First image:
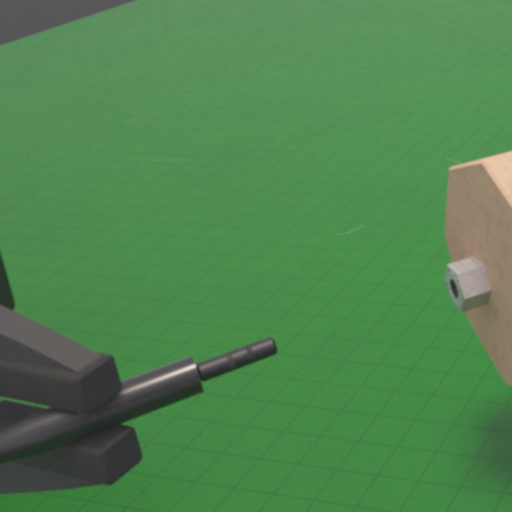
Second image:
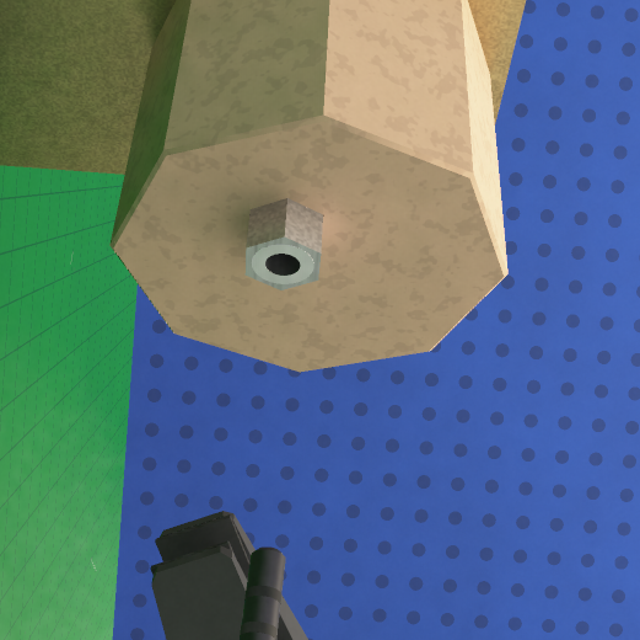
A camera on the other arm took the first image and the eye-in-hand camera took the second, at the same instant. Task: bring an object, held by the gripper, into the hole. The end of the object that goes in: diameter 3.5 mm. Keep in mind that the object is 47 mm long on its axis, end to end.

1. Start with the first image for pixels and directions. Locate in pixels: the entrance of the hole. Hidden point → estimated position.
(454, 288)
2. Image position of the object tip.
(275, 344)
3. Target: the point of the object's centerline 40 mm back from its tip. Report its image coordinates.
(36, 434)
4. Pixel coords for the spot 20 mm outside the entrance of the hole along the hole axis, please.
(359, 319)
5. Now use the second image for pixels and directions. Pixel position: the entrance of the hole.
(282, 264)
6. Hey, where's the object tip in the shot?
(268, 552)
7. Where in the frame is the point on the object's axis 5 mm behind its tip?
(262, 601)
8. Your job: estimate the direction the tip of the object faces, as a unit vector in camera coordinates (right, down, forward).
[0.08, -0.74, 0.67]
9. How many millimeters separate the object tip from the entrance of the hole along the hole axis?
36.3 mm
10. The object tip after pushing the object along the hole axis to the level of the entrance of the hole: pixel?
(289, 267)
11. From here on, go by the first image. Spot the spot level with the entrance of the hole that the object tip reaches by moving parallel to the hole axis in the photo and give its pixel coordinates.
(454, 286)
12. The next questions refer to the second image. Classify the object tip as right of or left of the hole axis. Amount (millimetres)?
right, 0.9 mm
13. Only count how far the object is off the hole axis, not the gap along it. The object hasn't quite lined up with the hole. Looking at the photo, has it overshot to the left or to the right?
It has overshot to the right.
